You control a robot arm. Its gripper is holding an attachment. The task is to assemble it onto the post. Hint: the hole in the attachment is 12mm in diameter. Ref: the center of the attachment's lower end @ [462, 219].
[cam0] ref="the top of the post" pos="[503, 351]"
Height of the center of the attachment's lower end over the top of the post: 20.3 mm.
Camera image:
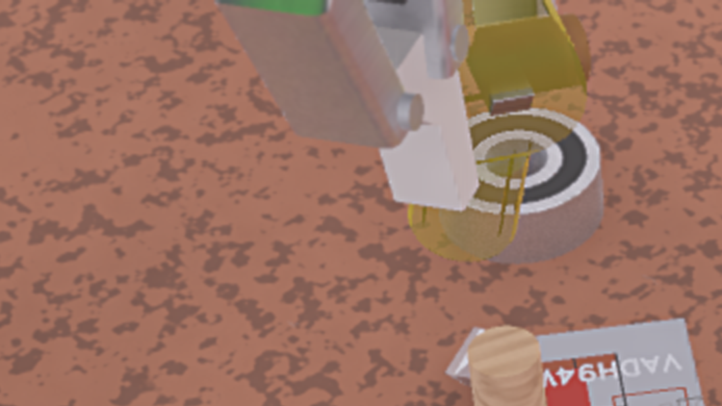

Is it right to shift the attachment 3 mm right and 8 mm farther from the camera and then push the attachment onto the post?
No. That move goes the wrong way. Swing the attachment's top 10° left and 12° farther from the camera, pivoting on its bottom. Move the attachment 3 mm right and 8 mm closer to the camera. Then guide it straight on.
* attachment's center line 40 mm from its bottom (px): [489, 34]
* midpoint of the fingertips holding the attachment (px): [480, 121]
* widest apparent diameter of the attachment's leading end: 110 px
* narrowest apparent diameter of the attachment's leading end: 84 px
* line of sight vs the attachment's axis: 39°
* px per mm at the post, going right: 6.5
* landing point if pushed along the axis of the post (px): [476, 319]
